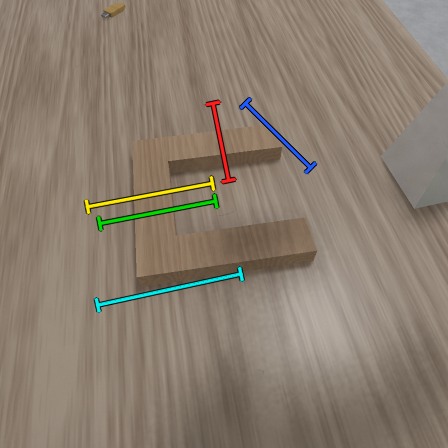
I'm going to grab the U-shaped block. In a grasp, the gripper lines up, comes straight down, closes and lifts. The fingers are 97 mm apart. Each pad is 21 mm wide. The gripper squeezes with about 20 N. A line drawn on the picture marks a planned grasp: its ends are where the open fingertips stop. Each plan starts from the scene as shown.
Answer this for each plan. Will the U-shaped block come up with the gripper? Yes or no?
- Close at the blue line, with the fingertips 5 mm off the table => No
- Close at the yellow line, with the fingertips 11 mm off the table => Yes
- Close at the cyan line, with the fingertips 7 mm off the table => No
